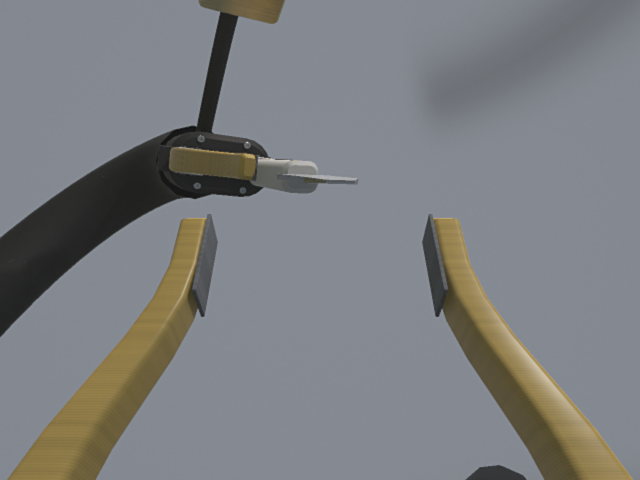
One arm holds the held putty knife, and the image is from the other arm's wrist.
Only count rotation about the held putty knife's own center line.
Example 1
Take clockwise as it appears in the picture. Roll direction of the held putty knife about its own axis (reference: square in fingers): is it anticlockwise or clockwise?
anticlockwise
